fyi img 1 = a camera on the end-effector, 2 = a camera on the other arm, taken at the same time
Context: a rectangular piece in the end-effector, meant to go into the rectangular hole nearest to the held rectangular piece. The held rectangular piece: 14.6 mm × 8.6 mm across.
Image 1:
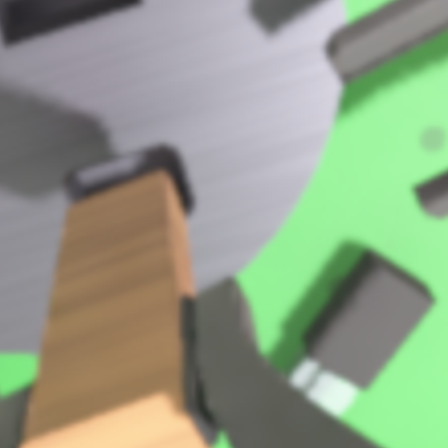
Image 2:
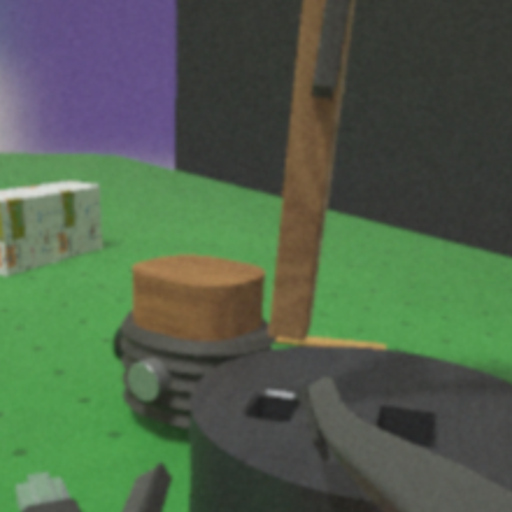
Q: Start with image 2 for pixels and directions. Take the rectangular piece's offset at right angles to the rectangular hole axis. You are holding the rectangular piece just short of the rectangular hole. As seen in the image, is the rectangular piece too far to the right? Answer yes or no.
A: Yes
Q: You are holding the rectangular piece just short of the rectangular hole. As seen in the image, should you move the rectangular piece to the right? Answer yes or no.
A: No
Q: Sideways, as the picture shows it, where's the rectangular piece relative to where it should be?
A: Too far right
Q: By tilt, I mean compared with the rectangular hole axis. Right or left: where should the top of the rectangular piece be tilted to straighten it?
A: left
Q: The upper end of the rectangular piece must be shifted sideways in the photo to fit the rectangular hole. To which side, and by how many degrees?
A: Left, 2.0°
